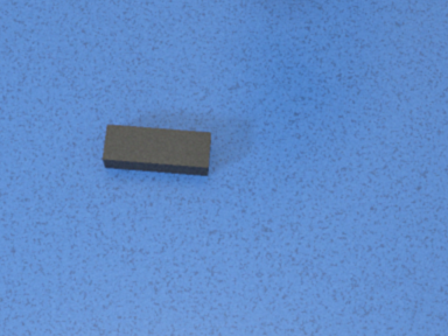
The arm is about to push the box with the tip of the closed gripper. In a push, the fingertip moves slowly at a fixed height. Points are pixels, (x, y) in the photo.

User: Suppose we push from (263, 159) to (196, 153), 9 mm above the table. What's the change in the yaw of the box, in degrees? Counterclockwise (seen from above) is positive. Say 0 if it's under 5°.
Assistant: 0

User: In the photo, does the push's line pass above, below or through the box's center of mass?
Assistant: Through it

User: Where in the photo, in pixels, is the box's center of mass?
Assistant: (157, 150)

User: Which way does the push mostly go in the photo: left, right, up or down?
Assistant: left
